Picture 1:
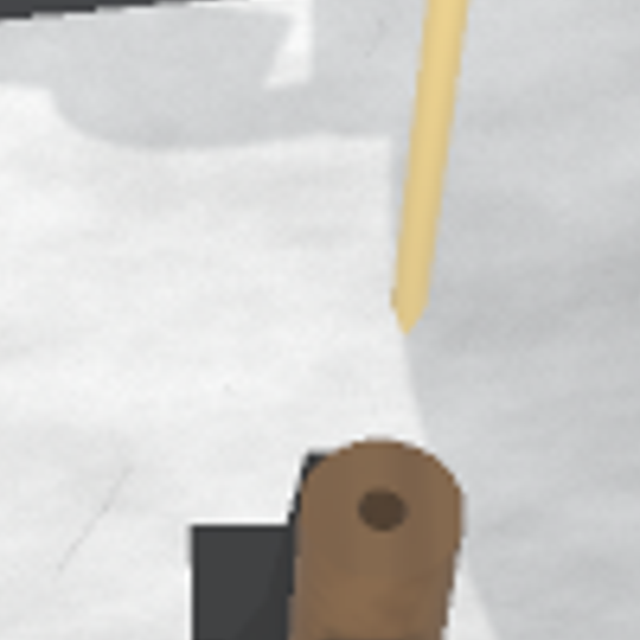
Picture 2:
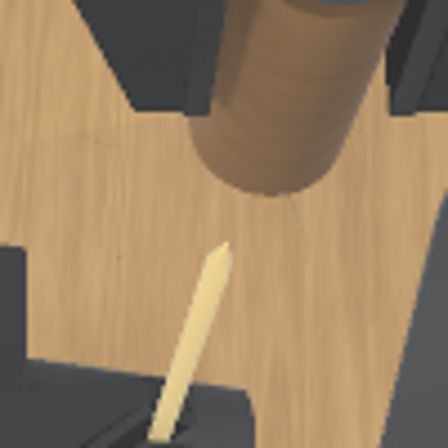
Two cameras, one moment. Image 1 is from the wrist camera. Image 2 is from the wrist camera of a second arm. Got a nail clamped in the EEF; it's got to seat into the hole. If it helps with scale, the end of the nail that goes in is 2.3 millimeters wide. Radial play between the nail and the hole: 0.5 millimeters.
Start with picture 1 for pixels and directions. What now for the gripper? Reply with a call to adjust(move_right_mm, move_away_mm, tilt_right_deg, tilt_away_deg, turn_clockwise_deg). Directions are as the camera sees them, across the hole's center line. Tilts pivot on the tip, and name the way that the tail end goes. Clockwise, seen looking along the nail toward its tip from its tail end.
adjust(0.0, 0.0, 0, 0, 0)
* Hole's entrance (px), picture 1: [382, 508]
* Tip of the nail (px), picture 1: [405, 333]
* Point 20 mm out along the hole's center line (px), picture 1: [403, 344]
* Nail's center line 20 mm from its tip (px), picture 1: [431, 131]
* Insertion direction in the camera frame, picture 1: [-0.02, 0.56, 0.83]
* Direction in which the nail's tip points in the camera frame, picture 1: [-0.02, 0.56, 0.83]
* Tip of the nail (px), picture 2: [225, 244]
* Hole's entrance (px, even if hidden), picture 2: [266, 124]
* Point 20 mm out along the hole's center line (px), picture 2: [227, 239]
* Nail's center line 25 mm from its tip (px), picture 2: [188, 352]
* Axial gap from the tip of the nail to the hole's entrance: 21.2 mm
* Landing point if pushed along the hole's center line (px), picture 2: [266, 124]
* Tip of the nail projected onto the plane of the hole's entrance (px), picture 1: [382, 508]

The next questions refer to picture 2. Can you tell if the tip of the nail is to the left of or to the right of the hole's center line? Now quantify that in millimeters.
0.0 mm

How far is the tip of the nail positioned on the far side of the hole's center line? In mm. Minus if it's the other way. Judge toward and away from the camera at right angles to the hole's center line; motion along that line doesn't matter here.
0.0
